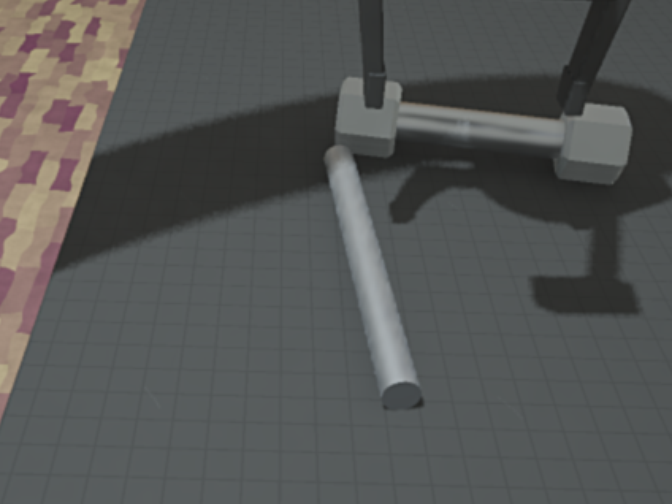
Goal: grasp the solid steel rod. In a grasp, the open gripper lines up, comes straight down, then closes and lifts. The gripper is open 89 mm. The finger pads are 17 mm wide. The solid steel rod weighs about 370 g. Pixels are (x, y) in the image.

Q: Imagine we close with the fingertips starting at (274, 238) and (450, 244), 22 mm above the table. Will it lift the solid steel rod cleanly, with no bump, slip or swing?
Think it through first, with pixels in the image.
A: Way in: clear.
Between the pads: nothing. They close 5 mm short of it.
Answer: No
